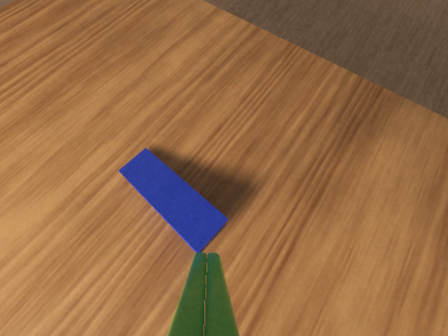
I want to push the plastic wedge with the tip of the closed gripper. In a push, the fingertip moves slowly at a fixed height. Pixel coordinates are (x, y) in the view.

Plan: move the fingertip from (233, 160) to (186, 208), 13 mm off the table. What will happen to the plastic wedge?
It slides, and turns clockwise by about 20° (seen from above).
